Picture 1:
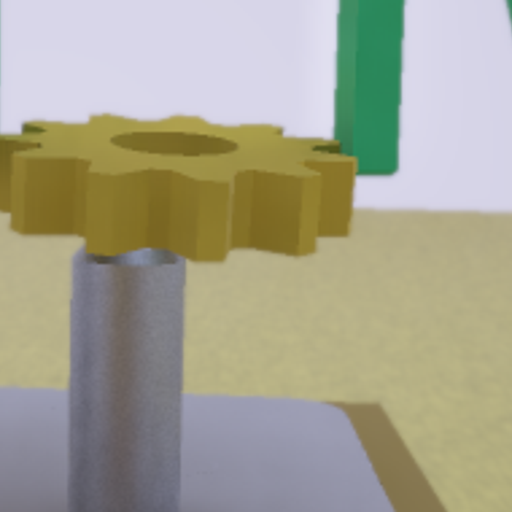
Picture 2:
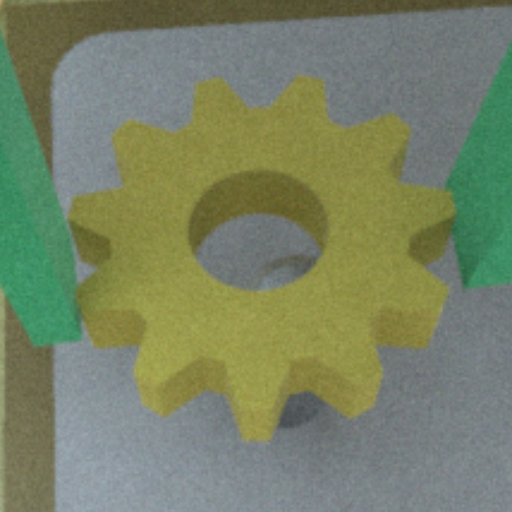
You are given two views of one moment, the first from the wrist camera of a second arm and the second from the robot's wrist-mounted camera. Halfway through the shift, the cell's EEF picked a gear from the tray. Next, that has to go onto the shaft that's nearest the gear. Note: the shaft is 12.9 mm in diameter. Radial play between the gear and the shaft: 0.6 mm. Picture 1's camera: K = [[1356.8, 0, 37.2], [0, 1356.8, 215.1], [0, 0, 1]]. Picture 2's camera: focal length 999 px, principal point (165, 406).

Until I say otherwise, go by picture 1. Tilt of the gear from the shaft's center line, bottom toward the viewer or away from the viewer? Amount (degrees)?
8° away

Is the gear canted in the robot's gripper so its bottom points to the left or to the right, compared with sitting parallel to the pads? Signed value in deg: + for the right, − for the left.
-1

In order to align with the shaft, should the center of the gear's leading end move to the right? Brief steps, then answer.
Bottom at (169, 215), shaft at (128, 243)
Gap along the axis ≈ 3.6 mm
Pushed straight on, it lands at (169, 247)
Its miss has a component of 40.5 px to the right
Scale that way ≈ 8.96 px/mm
Offset = 40.5 / 8.96 = 4.5 mm
Answer: No

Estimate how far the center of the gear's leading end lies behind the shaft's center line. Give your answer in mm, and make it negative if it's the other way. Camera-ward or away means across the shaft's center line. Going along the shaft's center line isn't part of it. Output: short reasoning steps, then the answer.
Picture 1: bottom at (169, 215), shaft at (128, 243)
Picture 2: bottom at (258, 269), shaft at (300, 303)
Let g be the gap along the axis, d the offset away from picture 1's camera, and s the offset to the right in picture 1
s ≈ 4.5 mm
In picture 1 it looks 3.2 mm out along the axis: 0.99 g + 0.12 d = 3.2
In picture 2 it looks 2.6 mm out along the axis: 0.36 g - 0.89 d - 0.27 s = 2.6
Solving: g = 3.6 mm, d = -2.8 mm
Answer: -2.8

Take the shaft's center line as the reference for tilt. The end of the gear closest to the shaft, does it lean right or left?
It leans left.

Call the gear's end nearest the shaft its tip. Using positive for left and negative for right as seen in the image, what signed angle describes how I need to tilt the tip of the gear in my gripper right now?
-2°
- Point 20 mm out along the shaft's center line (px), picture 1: (132, 65)
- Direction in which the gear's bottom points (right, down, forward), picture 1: [-0.03, 0.97, 0.24]
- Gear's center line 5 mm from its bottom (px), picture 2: (258, 245)
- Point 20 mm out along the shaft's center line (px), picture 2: (317, 225)
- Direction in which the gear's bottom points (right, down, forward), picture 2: [0.09, 0.38, 0.92]
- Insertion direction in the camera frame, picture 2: [0.05, 0.25, 0.97]
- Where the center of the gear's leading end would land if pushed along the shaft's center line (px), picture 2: (257, 282)

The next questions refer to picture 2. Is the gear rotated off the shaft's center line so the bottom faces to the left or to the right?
Right
